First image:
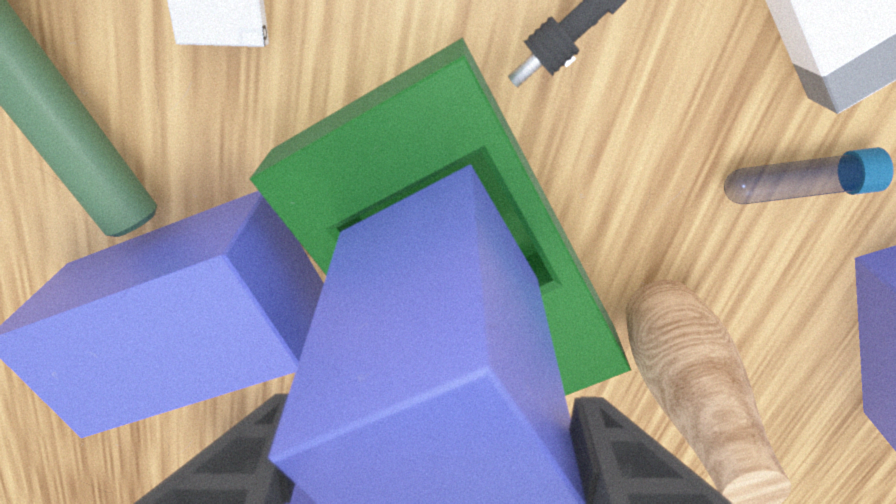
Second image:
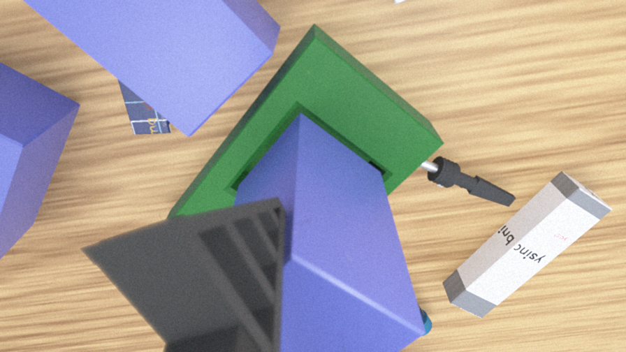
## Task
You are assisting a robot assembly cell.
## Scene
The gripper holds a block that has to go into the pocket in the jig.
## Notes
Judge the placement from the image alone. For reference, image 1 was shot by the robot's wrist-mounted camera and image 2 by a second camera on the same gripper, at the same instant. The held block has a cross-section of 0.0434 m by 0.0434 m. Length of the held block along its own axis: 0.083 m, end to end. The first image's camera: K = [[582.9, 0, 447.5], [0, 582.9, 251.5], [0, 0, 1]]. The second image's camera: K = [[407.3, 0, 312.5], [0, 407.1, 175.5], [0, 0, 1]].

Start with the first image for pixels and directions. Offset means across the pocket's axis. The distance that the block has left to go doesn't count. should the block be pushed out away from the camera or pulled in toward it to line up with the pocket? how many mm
pushed out away from the camera, 2 mm
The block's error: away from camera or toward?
Toward the camera.
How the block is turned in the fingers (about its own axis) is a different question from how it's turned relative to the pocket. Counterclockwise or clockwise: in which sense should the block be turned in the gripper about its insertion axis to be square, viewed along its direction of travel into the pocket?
Clockwise
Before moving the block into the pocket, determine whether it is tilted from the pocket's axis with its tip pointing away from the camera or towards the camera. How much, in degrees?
towards, 1 deg
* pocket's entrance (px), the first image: (447, 258)
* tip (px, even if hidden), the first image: (441, 254)
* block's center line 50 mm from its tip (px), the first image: (439, 368)
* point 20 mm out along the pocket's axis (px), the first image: (447, 296)
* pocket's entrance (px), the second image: (307, 182)
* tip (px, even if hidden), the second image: (309, 177)
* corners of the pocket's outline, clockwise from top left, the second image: (297, 107), (387, 174), (315, 243), (229, 189)
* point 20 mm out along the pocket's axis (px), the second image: (307, 208)
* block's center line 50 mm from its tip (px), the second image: (308, 257)
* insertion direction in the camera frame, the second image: [-0.01, -0.51, 0.86]
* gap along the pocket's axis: 0.000 m
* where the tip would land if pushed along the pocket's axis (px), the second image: (309, 177)
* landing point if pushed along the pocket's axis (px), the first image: (441, 253)
